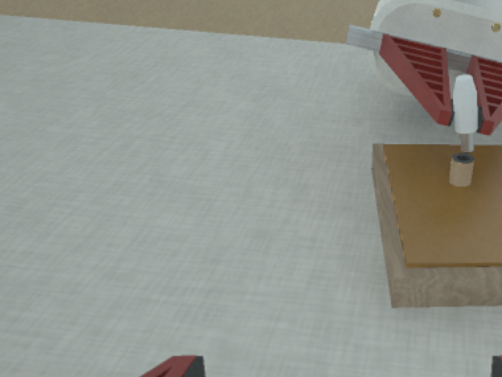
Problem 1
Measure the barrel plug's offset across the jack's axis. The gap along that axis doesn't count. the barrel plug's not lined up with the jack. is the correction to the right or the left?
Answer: to the left
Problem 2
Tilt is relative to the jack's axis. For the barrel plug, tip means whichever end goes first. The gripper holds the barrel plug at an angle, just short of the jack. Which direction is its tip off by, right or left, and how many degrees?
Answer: Right, 10 degrees
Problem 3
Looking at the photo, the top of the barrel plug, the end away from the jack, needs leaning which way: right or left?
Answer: right
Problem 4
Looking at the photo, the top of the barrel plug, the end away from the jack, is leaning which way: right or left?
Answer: left
